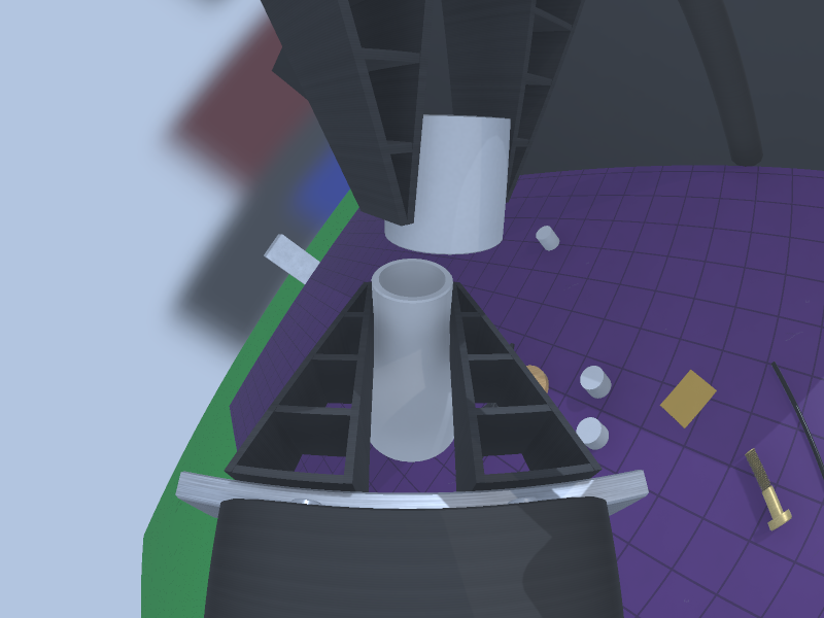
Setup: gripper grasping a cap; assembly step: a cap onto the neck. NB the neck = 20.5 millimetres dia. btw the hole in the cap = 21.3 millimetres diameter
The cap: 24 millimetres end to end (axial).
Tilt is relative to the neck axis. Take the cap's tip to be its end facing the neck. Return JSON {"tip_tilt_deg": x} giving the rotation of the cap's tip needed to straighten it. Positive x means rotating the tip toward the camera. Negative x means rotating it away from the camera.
{"tip_tilt_deg": -6.8}

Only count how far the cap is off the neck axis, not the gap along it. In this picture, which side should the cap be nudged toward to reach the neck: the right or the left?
It should be nudged toward the left.

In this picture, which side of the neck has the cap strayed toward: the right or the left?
It has strayed toward the right.

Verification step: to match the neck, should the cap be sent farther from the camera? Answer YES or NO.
YES
